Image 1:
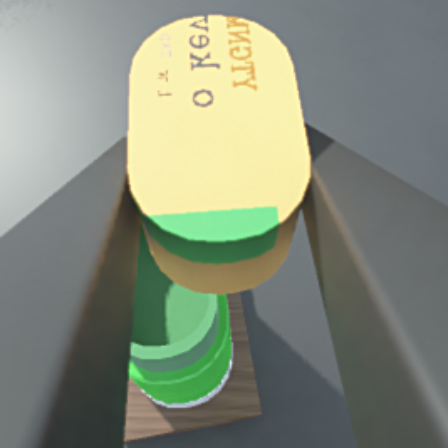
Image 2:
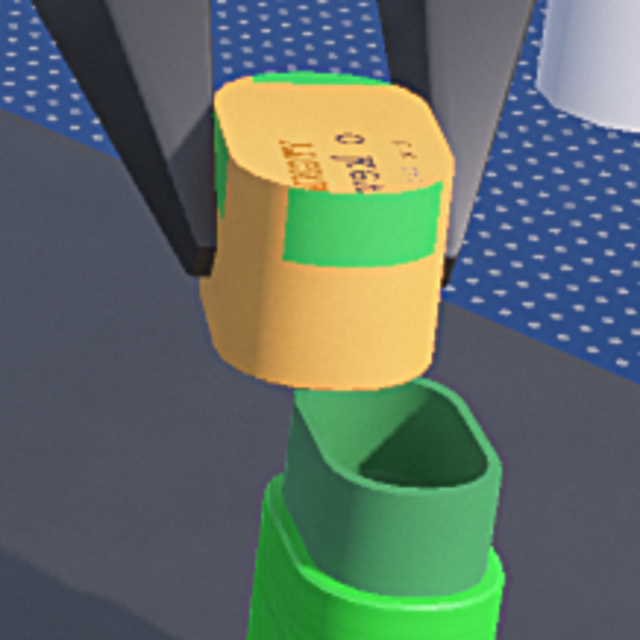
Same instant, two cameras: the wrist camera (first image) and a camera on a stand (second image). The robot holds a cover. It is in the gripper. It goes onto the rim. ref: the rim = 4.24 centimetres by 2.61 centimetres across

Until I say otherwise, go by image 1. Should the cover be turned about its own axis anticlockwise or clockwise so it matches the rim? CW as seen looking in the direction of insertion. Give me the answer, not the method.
Anticlockwise

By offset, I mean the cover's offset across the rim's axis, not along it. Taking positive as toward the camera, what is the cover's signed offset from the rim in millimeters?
-6.1 mm

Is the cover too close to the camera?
No.

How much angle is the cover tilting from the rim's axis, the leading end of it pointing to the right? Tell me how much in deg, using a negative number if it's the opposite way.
-1

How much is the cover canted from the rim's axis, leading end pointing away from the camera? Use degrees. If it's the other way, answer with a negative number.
0
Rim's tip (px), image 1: (156, 263)
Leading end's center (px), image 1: (217, 186)
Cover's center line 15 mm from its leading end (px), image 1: (216, 152)
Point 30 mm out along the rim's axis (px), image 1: (137, 212)
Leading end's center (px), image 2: (312, 321)
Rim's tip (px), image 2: (396, 430)
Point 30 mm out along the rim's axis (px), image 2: (422, 242)
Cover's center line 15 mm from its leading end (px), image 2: (322, 223)
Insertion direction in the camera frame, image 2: [-0.05, 0.89, 0.46]
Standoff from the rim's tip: 20.8 mm
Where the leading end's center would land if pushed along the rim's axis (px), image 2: (296, 452)
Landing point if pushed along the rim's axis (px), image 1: (220, 223)
